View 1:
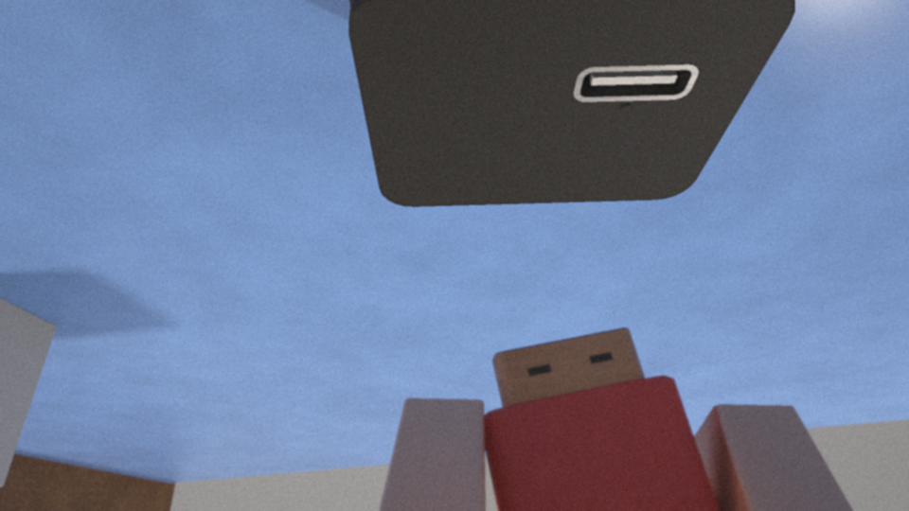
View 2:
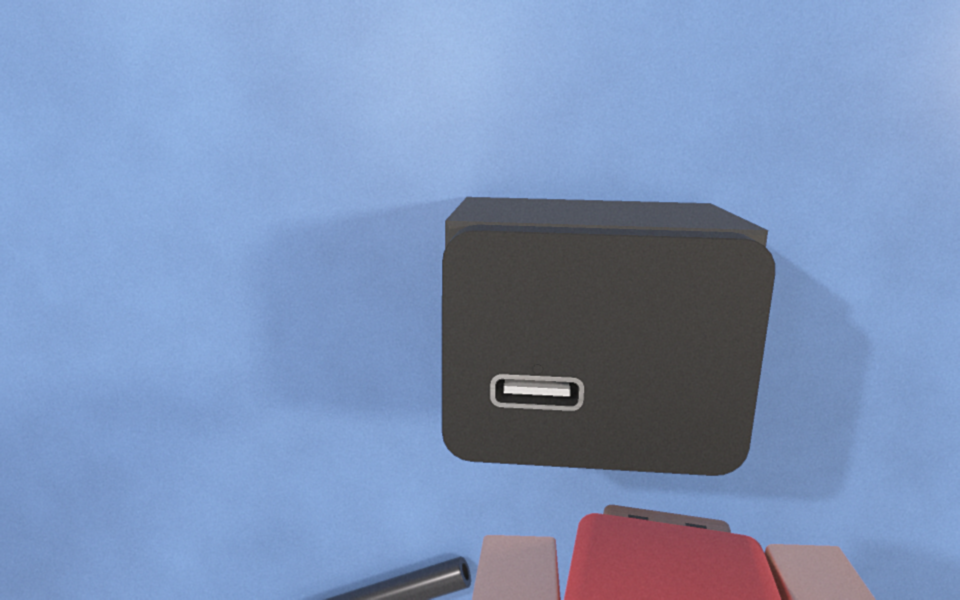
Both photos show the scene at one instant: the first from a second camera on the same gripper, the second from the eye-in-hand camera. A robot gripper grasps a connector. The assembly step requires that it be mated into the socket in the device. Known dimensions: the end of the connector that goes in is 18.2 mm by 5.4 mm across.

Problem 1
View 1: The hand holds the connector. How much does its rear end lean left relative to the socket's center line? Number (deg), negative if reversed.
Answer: -7
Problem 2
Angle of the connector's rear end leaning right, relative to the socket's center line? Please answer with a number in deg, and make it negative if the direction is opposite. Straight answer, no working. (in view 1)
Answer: 7
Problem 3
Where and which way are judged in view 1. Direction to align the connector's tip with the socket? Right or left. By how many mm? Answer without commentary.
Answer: 18 mm right
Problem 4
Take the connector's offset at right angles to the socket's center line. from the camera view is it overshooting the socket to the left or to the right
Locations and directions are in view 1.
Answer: to the left
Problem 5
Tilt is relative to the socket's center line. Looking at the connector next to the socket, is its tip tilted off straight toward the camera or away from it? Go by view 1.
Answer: Its tip is tilted off toward the camera.
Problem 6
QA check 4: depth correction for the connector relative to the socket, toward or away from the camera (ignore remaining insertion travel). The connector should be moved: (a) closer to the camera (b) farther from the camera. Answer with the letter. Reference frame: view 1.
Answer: b
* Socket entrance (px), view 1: [634, 83]
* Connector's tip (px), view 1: [559, 343]
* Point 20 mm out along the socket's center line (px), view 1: [659, 176]
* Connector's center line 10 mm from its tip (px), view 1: [580, 420]
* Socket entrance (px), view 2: [536, 392]
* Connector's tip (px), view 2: [664, 528]
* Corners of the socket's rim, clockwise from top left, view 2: [495, 378], [579, 382], [578, 406], [494, 402]
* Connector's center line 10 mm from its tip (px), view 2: [667, 564]
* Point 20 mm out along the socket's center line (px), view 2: [537, 435]
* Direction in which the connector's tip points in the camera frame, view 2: [0.24, -0.14, 0.96]
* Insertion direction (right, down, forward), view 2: [0.08, -0.27, 0.96]
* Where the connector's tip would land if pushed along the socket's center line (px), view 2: [622, 397]
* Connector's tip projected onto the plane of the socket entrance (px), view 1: [525, 86]
